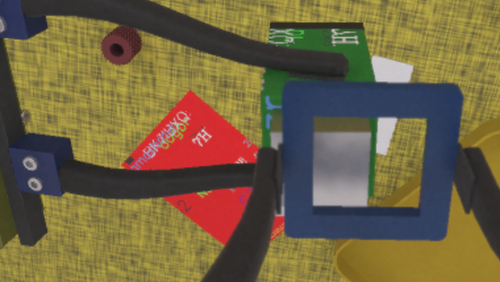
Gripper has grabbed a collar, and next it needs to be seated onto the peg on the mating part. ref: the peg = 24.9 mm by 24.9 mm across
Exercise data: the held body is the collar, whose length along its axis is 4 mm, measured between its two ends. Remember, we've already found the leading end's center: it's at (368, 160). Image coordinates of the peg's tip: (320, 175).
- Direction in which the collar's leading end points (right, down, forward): [0.01, -0.49, 0.87]
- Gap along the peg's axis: 12 mm
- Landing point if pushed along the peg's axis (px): (364, 136)
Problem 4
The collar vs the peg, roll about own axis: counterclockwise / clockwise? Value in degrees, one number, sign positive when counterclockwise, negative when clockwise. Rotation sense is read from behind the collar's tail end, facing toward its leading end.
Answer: 0
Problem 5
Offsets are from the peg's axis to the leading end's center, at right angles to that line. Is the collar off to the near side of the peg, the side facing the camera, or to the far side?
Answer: near
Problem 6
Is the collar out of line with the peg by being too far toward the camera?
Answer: Yes
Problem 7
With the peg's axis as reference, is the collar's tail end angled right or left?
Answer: Left
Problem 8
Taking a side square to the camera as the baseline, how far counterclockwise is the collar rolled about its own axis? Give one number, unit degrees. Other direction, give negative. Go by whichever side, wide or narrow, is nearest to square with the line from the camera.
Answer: -7
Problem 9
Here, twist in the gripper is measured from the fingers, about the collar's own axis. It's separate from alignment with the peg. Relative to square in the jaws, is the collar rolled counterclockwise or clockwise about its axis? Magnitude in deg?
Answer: 0 deg
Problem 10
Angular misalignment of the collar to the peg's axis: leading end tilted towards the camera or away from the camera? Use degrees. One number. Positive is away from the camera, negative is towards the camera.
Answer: +1
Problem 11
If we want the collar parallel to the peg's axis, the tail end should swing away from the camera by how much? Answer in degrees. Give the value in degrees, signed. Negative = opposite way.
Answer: +1
